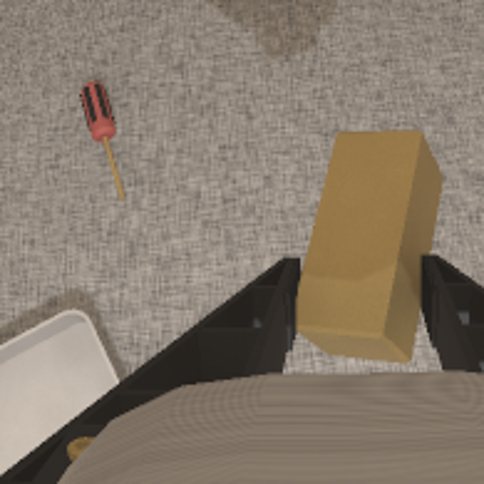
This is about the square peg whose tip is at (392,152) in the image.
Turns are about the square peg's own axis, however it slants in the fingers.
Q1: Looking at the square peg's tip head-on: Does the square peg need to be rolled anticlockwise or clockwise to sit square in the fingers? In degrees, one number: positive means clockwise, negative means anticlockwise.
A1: -19

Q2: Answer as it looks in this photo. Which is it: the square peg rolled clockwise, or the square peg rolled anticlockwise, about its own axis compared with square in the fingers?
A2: anticlockwise

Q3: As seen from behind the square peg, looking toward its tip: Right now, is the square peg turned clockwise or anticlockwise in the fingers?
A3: anticlockwise

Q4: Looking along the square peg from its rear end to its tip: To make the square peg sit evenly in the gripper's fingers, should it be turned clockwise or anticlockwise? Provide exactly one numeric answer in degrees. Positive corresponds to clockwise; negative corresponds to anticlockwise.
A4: 19
